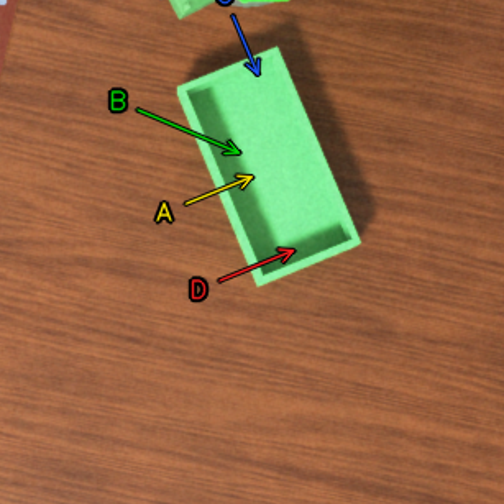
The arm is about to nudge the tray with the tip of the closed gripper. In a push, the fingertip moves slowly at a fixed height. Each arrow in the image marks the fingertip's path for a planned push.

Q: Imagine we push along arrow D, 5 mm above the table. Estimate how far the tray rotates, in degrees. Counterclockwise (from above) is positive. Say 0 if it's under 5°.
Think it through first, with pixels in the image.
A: The push goes from [219, 280] to [293, 250].
In the image, it goes mostly right.
The center of mass is at [267, 168].
The push's line passes below the center of mass.
Pushing right, below the center of mass, turns it counterclockwise.
Answer: 20
